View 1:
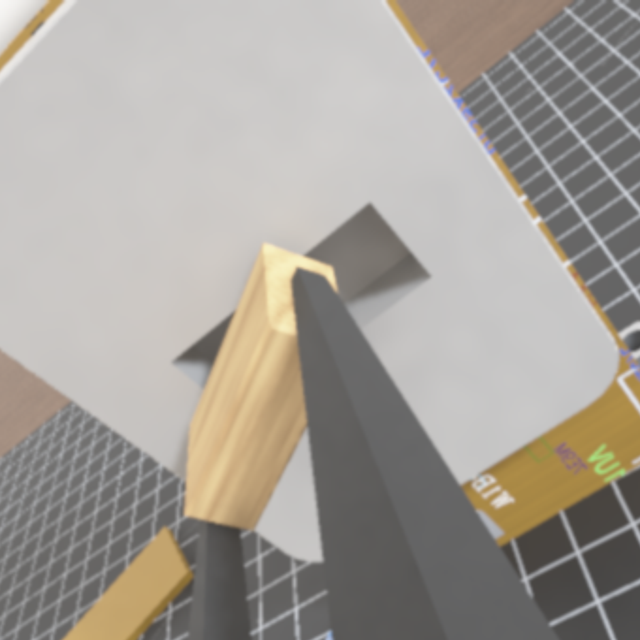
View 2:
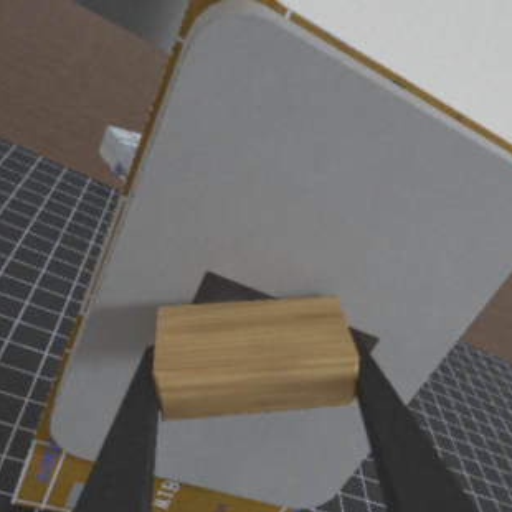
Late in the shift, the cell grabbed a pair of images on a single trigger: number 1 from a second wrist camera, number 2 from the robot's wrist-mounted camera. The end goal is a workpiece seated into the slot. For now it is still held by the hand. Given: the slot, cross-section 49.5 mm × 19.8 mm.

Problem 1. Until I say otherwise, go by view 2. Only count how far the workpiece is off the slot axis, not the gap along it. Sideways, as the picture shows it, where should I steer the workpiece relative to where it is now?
Further right

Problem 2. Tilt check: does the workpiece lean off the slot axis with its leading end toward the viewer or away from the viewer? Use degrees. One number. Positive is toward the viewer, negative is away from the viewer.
-1

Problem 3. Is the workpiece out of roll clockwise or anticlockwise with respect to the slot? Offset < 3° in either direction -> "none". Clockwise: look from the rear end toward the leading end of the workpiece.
Anticlockwise

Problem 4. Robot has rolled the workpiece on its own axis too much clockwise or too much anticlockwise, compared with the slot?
anticlockwise

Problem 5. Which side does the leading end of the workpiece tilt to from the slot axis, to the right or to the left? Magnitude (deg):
Left, 1°

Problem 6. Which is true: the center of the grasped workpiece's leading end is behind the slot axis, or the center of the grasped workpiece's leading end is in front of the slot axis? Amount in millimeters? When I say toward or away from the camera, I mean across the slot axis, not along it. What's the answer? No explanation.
In front, 6.6 mm

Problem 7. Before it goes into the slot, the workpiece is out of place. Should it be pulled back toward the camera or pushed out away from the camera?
Pushed out
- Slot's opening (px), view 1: [298, 320]
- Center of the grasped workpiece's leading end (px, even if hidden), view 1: [256, 348]
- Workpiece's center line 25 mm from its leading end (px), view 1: [260, 428]
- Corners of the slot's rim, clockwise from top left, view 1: [170, 362], [370, 201], [432, 276], [239, 419]
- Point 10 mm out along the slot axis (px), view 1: [303, 349]
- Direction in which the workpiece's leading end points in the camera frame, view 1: [-0.10, -0.63, 0.77]
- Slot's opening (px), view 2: [281, 336]
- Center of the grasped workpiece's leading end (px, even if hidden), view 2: [250, 322]
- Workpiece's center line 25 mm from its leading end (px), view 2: [258, 383]
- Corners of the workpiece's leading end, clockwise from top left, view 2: [162, 307], [332, 297], [331, 336], [169, 348]
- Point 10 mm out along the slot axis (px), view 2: [285, 359]
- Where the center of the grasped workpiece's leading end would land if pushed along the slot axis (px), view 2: [249, 319]
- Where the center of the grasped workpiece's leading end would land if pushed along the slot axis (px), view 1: [256, 344]

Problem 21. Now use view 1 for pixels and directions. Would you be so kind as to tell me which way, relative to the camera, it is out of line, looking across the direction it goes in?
Away from the camera

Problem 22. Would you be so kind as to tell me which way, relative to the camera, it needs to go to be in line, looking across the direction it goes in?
Toward the camera

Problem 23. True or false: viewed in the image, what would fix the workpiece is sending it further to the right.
True

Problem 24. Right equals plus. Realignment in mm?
8.8 mm
